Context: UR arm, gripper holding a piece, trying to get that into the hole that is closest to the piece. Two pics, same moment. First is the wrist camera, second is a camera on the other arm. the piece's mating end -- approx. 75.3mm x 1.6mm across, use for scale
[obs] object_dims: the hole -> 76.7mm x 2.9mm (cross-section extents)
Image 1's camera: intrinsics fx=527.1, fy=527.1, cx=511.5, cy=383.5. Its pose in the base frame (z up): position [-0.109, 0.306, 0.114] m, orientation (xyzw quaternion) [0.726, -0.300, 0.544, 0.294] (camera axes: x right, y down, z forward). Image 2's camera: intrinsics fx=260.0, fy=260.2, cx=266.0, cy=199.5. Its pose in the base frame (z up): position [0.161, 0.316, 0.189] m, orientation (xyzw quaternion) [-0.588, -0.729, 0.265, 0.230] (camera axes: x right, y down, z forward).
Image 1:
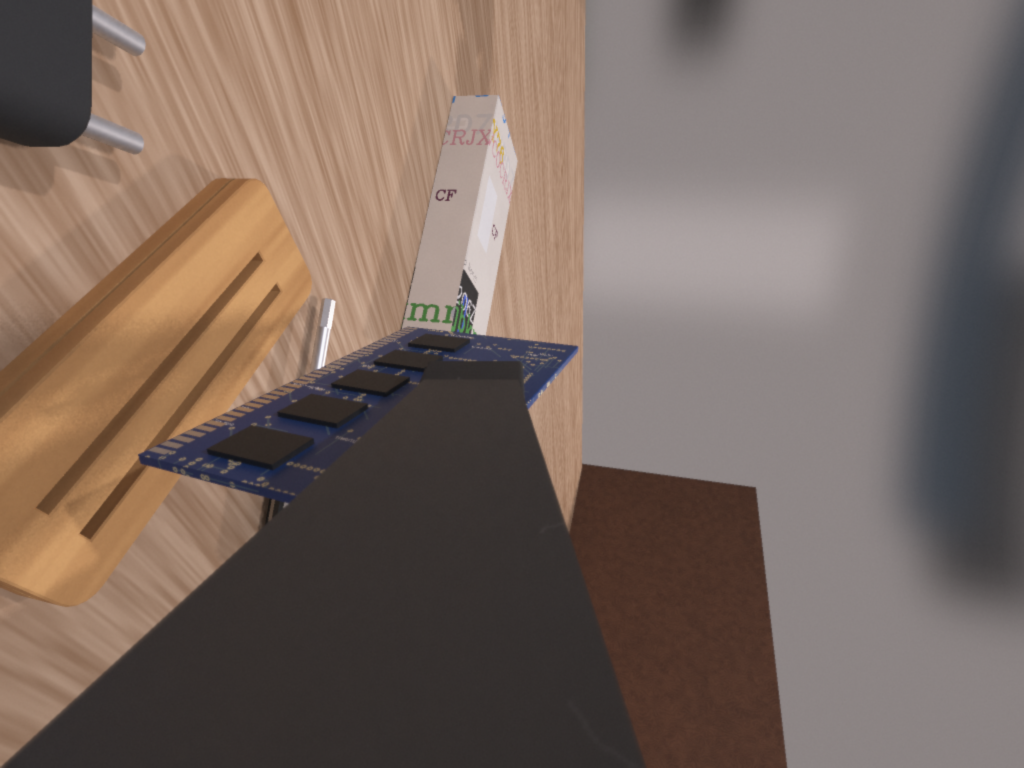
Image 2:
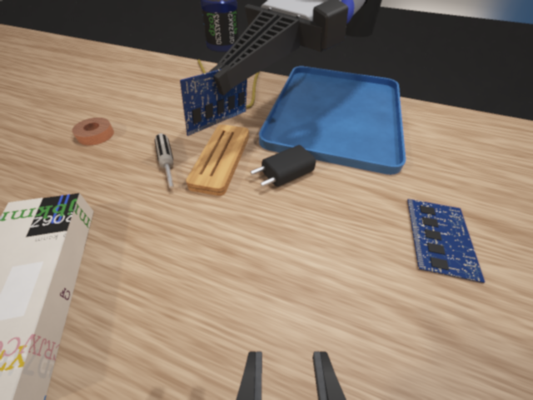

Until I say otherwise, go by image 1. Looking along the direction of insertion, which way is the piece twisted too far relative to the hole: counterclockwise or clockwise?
clockwise

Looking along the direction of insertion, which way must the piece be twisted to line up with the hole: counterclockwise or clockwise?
counterclockwise

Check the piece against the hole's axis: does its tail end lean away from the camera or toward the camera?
Toward

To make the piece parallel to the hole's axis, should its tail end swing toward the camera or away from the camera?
Away

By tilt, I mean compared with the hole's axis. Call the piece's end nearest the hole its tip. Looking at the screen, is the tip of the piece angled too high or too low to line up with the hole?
Too high

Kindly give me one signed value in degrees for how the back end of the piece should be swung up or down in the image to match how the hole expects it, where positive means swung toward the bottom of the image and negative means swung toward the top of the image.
-2.3°
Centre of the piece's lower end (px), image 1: (311, 375)
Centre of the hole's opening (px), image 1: (174, 359)
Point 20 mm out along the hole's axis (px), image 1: (249, 367)
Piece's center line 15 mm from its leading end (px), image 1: (371, 384)
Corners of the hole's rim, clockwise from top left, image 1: (258, 252), (263, 261), (51, 513), (38, 506)
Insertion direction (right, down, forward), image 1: [-0.97, -0.10, 0.24]
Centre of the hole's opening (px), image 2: (222, 151)
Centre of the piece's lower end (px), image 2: (218, 122)
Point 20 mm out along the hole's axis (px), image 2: (220, 136)
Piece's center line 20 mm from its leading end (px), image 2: (218, 102)
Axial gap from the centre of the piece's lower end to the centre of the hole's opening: 35.5 mm
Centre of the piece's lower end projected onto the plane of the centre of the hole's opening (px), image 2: (222, 151)
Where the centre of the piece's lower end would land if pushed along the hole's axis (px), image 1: (175, 360)
